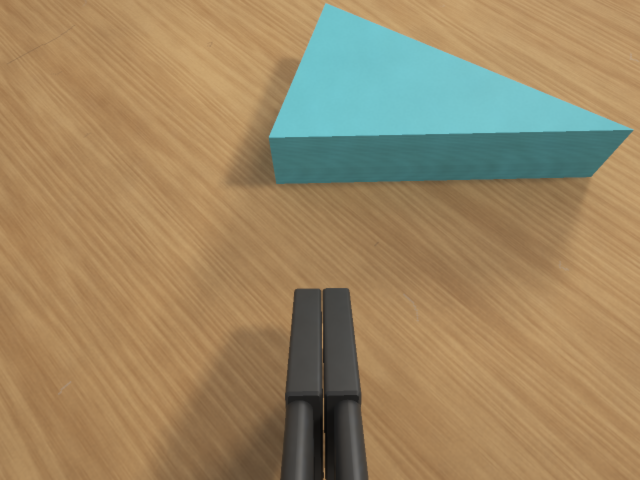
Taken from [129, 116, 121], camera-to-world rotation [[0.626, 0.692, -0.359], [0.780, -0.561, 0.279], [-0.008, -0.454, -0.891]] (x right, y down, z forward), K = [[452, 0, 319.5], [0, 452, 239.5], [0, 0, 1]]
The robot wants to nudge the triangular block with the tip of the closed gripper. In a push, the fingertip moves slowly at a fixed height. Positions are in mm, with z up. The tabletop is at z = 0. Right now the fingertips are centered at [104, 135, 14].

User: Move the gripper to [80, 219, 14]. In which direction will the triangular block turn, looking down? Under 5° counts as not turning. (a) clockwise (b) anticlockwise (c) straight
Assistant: b

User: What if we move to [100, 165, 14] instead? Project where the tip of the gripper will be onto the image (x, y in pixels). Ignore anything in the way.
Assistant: [397, 244]
